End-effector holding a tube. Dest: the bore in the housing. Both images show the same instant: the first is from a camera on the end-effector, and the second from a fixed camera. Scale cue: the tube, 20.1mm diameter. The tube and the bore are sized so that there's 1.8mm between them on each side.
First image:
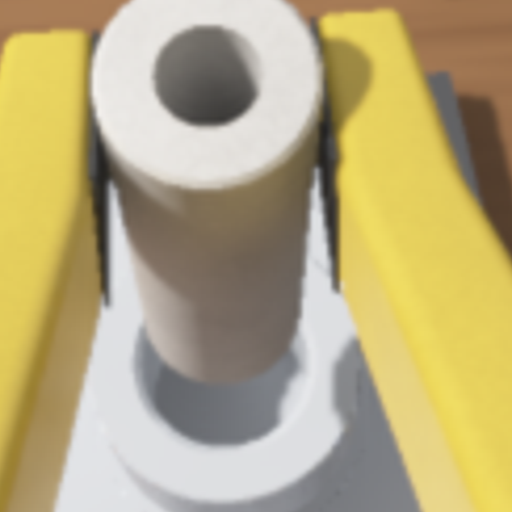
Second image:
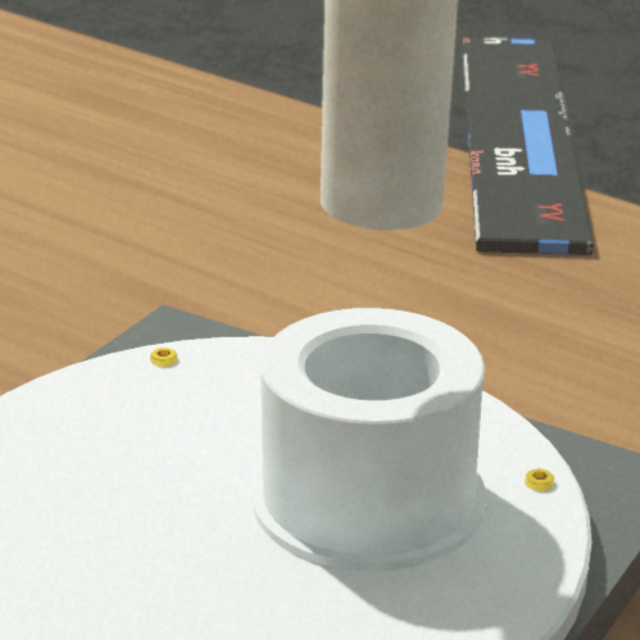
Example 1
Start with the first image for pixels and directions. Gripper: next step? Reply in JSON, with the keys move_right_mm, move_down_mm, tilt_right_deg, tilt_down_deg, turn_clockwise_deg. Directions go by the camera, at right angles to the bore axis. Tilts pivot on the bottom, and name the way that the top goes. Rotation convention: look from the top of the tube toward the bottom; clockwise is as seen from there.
{"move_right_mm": -0.8, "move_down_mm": 0.4, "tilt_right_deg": -1, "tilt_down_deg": 0, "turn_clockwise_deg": 0}
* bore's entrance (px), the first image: (224, 360)
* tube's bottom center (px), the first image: (222, 304)
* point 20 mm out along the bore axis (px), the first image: (219, 327)
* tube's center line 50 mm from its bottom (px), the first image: (214, 179)
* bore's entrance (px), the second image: (372, 361)
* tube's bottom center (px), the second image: (381, 202)
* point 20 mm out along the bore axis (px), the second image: (375, 258)
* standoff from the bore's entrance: 30.3 mm
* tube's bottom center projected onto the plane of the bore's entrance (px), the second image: (377, 362)
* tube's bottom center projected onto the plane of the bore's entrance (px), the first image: (230, 357)
